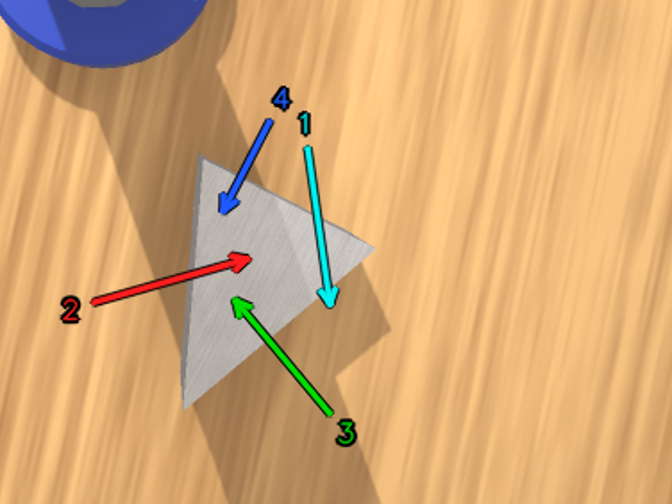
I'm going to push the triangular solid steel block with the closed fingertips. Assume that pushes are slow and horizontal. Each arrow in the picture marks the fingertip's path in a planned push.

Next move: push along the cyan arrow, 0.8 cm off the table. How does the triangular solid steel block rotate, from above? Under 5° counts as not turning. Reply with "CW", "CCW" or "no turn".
CW

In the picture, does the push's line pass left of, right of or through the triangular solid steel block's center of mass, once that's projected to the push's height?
Right of it

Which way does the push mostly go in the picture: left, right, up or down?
down

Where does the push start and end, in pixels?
From [307, 148] to [330, 304]
